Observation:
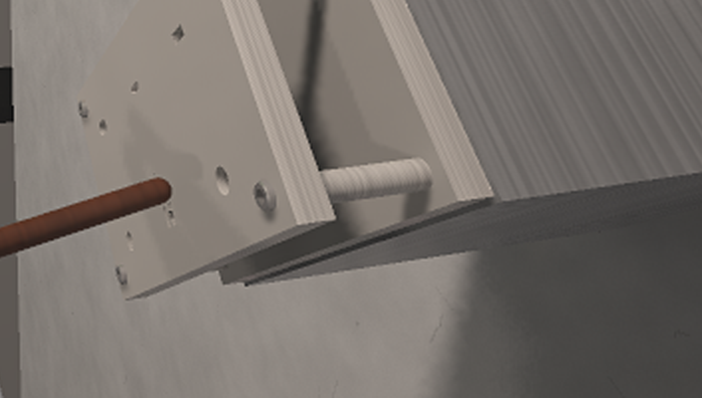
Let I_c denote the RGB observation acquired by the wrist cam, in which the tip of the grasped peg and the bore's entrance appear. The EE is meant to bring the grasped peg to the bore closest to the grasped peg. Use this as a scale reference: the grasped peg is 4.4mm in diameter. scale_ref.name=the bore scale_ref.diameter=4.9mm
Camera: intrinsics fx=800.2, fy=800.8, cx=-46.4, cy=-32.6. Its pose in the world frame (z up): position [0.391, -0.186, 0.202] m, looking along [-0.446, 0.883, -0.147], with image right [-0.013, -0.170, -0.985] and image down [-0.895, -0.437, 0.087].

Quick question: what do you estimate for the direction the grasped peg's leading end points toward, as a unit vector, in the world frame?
[0.02, 0.20, -0.98]
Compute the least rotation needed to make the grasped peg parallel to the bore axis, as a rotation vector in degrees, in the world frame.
[-12, 1, 0]
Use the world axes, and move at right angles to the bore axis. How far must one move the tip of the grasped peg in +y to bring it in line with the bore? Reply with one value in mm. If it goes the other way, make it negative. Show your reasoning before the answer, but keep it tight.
Move down in the image ≈ 0.1 mm, along [-0.72, -0.70, 0.00]
Move away from the camera ≈ -0.7 mm, along [-0.70, 0.72, 0.00]
y: 0.1 × -0.7 + -0.7 × 0.72 = -0.6 mm
Answer: -0.6
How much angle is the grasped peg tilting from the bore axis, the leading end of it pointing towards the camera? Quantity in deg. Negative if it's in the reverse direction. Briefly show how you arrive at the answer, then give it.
If it were straight, the grasped peg would be seen about 69° from end-on
It's seen about 62° from end-on
Its tail end leans 69 - 62 = 7° towards the camera, so its leading end points away from the camera
Answer: -7
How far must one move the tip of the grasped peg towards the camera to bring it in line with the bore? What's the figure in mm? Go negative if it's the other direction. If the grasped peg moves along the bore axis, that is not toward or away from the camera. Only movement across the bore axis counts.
+0.7
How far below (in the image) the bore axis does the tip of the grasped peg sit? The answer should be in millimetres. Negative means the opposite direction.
-0.1
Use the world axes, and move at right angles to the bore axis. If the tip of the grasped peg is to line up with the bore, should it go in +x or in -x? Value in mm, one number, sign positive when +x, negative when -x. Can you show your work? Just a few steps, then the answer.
Move down in the image ≈ 0.1 mm, along [-0.72, -0.70, 0.00]
Move away from the camera ≈ -0.7 mm, along [-0.70, 0.72, 0.00]
x: 0.1 × -0.72 + -0.7 × -0.7 = 0.4 mm
Answer: +0.4
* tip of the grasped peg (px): x=169, y=187
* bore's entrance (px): x=222, y=180
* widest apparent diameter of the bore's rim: 30 px
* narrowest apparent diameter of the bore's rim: 12 px
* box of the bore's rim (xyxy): [215, 166, 229, 195]
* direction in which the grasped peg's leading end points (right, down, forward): [0.93, -0.19, 0.31]
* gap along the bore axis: 9.3 mm
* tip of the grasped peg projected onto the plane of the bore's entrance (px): x=220, y=180
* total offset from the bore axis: 0.7 mm
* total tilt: 12°
